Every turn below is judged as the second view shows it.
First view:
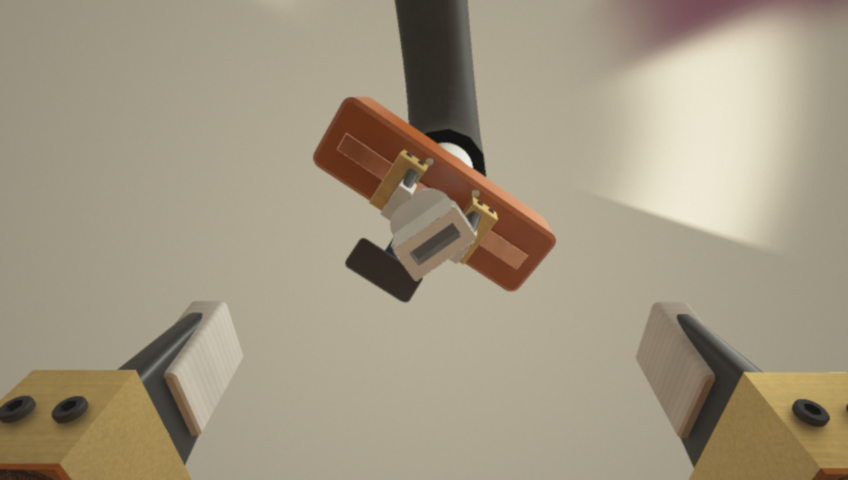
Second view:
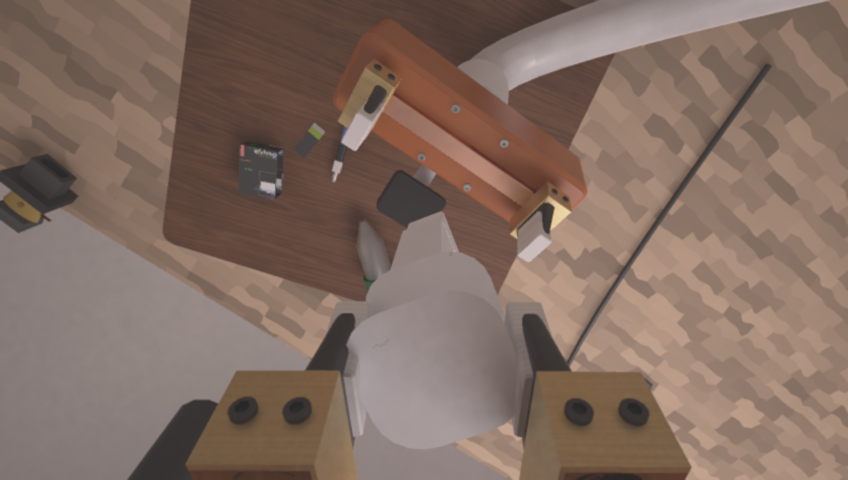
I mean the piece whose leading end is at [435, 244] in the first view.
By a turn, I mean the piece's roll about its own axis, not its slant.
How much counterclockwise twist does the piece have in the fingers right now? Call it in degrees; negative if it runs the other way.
21
